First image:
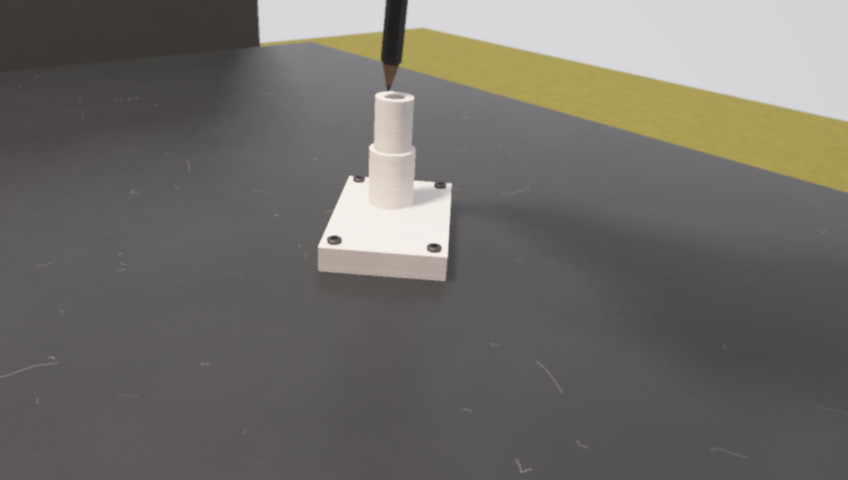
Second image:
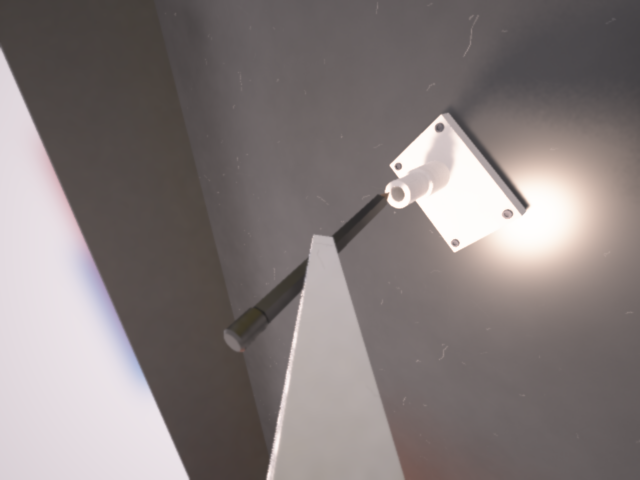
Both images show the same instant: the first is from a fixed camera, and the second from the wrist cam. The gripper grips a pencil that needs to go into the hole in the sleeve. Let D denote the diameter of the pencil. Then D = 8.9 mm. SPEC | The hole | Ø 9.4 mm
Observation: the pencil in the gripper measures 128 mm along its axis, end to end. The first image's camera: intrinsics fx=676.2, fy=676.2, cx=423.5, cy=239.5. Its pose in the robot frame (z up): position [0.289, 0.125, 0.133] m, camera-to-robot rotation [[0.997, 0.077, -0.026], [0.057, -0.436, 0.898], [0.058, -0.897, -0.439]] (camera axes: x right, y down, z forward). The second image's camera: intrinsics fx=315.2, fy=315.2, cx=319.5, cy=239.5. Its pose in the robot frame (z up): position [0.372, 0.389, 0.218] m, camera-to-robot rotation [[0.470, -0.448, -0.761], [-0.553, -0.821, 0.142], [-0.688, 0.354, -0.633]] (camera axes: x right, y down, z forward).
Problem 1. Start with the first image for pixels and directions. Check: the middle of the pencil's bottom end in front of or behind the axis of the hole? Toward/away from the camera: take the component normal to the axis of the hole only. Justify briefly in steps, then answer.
The first image: leading end at (388, 91), hole at (394, 96)
The second image: leading end at (389, 192), hole at (397, 194)
Let g be the gap along the axis, d the offset away from the first image's camera, and s the offset to the right in the first image
s ≈ -2.9 mm
In the first image it looks 2.1 mm out along the axis: 0.97 g + 0.25 d = 2.1
In the second image it looks -3.1 mm across the axis (down is positive): -0.95 d - 0.3 s = -3.1
Solving: g = 1.1 mm, d = 4.2 mm
Answer: Behind
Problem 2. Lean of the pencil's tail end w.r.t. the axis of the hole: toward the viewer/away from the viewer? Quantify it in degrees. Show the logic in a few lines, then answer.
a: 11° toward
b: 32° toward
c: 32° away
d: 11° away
If it were straight, the pencil would be seen about 76° from end-on
It's seen about 65° from end-on
Its tail end leans 76 - 65 = 11° toward the viewer, so its leading end points away from the viewer
Answer: a
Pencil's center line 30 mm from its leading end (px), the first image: (394, 23)
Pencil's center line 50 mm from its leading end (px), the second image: (349, 230)
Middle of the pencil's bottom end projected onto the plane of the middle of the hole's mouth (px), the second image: (390, 192)
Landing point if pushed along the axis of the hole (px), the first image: (388, 93)
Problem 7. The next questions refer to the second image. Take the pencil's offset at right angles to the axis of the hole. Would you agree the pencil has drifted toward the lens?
No
